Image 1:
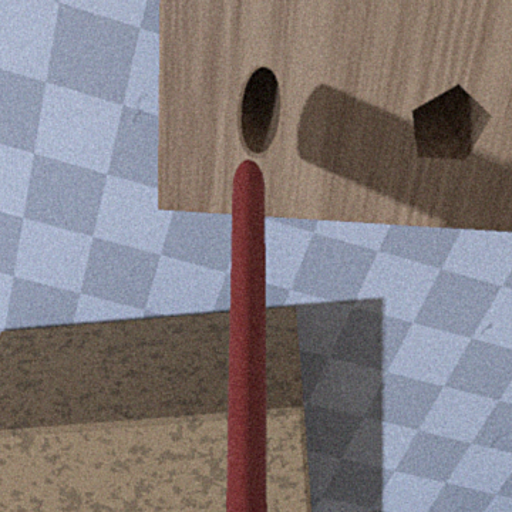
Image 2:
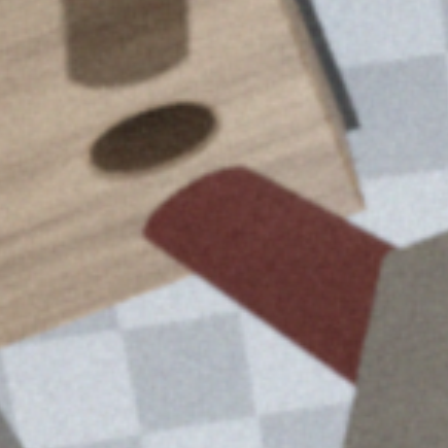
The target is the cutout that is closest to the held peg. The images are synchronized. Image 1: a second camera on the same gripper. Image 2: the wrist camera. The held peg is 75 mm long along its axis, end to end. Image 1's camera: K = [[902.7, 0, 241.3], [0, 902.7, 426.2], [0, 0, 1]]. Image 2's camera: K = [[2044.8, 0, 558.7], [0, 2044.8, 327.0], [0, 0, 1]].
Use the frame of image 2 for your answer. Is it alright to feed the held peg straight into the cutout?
Not yet. Swing the held peg's back end 17.7° left and 8.0° farther from the camera, pivoting on its leading end. Twist it 4.6° clockwise, as seen from its back end. Move the held peg 3.6 mm left. Then push it straight in.
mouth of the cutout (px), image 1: (260, 113)
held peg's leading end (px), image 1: (248, 192)
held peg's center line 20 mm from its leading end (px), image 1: (247, 326)
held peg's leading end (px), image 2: (198, 204)
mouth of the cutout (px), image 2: (152, 139)
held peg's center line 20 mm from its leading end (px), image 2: (287, 258)
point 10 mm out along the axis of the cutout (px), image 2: (152, 177)
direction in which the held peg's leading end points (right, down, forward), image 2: [-0.47, -0.25, 0.84]
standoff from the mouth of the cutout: 16.2 mm
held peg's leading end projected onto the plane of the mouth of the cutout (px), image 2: (194, 140)
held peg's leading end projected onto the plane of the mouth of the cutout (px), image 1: (248, 136)

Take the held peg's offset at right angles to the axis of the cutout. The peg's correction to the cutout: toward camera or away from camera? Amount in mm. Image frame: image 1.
Toward camera, 3.2 mm.

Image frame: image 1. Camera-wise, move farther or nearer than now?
Nearer

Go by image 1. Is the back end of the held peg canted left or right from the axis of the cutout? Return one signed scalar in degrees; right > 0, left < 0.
-1.1

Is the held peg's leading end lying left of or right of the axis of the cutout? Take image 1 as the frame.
left

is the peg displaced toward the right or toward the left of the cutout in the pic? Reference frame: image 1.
toward the left

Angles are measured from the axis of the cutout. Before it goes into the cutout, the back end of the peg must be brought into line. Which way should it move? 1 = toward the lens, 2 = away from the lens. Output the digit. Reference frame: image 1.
1
